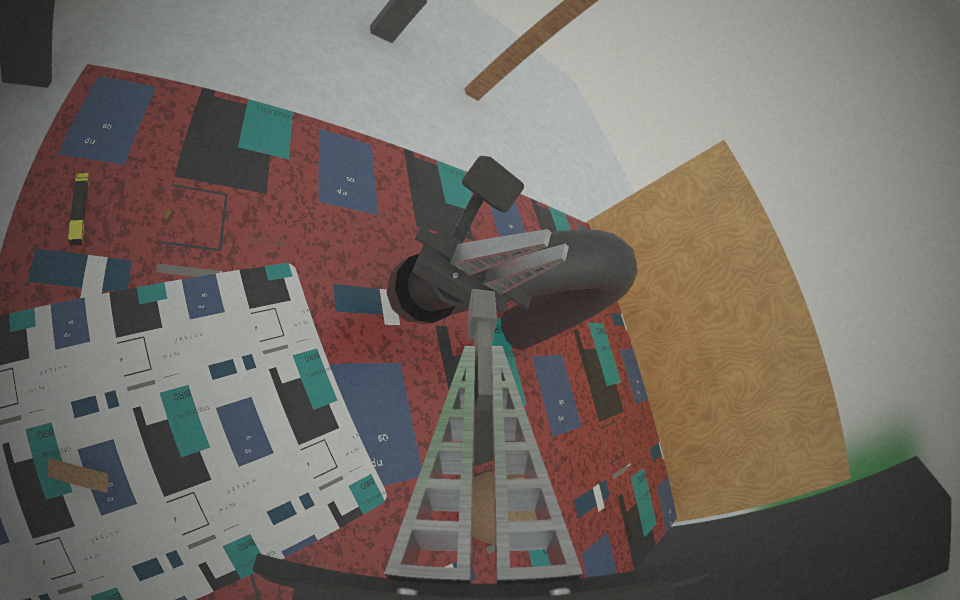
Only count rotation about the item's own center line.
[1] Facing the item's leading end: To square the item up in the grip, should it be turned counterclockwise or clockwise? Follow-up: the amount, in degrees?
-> clockwise, 9°
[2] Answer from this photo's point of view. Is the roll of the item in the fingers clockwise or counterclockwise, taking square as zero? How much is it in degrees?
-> clockwise, 9°
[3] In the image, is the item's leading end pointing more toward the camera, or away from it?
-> away
